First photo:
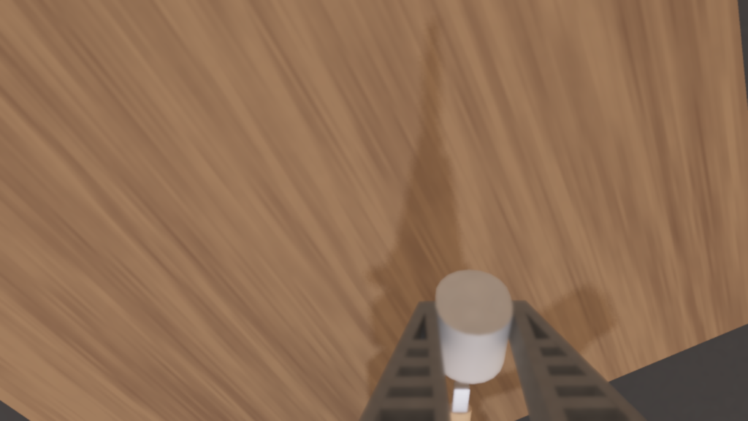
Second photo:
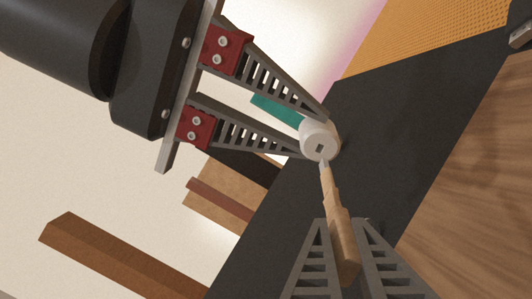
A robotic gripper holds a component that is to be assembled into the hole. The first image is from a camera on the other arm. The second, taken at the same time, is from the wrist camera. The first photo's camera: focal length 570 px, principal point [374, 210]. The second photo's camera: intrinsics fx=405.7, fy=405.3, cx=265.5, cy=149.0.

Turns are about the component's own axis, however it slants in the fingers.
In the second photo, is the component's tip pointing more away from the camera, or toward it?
Away
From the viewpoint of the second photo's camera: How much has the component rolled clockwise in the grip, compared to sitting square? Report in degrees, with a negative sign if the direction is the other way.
23
